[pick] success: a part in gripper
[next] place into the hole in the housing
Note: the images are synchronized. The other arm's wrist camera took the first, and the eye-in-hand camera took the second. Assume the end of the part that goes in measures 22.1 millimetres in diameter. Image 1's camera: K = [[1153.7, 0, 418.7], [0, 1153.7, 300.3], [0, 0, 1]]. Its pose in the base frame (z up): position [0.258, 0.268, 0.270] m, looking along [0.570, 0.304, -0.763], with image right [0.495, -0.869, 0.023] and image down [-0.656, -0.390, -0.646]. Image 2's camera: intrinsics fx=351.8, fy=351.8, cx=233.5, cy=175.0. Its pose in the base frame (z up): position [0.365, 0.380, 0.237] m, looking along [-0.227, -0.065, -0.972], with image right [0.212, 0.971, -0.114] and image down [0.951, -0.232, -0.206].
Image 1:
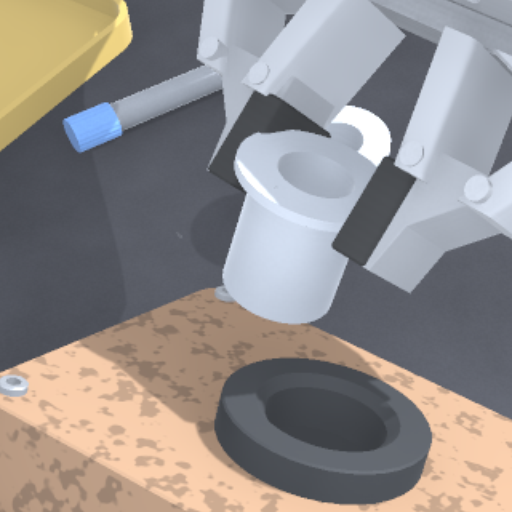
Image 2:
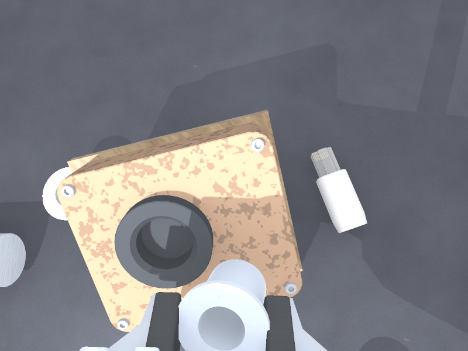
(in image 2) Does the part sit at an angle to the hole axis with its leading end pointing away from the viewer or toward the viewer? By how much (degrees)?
away, 5 deg
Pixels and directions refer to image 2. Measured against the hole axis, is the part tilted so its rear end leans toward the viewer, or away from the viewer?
toward
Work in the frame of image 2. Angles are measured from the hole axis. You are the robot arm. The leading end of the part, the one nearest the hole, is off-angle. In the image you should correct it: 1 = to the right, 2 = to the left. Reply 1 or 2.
2
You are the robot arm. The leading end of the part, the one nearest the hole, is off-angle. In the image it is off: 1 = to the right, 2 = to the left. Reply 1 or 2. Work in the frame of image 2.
1
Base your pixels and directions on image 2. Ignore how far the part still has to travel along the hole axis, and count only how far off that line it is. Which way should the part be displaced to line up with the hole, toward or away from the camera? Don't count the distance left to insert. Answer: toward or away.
toward
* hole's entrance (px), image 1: x=329, y=410
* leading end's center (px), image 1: x=277, y=286
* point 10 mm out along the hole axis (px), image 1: x=342, y=361
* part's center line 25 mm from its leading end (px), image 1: x=313, y=183
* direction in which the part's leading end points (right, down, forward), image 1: [-0.33, 0.76, 0.56]
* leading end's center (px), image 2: x=237, y=286
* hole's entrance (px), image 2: x=163, y=246
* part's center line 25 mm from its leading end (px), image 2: x=222, y=325
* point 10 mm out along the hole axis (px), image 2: x=158, y=260
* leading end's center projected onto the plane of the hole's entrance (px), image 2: x=237, y=273
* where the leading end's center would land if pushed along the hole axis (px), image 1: x=267, y=326
